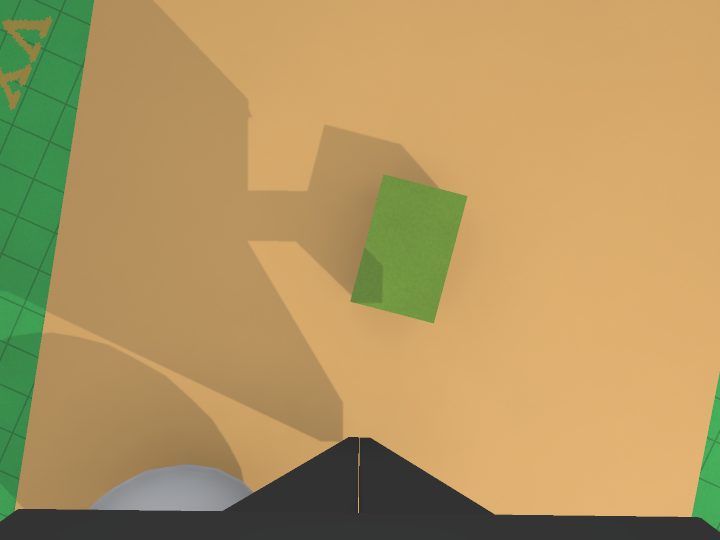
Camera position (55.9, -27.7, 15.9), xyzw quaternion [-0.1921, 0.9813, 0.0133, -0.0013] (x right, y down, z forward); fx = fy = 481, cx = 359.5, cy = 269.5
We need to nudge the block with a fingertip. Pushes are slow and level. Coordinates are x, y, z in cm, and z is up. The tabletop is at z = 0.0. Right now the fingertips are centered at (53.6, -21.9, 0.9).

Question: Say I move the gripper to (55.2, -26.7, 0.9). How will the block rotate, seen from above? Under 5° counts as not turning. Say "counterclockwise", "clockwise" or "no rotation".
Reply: clockwise

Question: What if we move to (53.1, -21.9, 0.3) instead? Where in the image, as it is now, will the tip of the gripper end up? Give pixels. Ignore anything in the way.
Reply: (372, 451)
